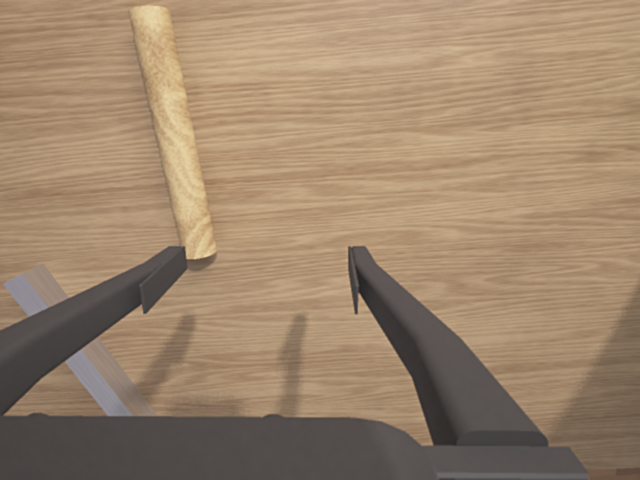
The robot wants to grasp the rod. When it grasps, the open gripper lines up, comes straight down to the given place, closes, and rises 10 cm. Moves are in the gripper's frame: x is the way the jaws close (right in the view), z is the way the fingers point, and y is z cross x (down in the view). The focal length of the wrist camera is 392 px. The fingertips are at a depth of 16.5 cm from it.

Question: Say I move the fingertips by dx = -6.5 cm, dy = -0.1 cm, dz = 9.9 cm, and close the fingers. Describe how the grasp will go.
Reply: It's held firmly, and lifts cleanly.

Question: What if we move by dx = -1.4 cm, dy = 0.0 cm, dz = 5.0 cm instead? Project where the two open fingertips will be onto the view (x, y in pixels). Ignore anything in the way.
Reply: [192, 226] and [317, 226]

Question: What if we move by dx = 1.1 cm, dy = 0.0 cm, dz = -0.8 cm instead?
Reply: [208, 263] and [377, 264]

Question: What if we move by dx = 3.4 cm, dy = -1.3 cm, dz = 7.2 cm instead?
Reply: [283, 195] and [400, 195]

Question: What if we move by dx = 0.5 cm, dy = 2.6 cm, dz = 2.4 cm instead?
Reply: [218, 289] and [354, 290]

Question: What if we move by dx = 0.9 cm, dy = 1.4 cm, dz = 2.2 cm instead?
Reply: [223, 269] and [364, 269]

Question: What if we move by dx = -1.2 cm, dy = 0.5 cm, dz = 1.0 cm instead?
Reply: [168, 261] and [319, 261]

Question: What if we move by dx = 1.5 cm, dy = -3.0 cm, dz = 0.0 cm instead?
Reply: [217, 186] and [388, 185]

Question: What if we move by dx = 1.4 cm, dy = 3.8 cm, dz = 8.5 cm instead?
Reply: [256, 268] and [360, 268]
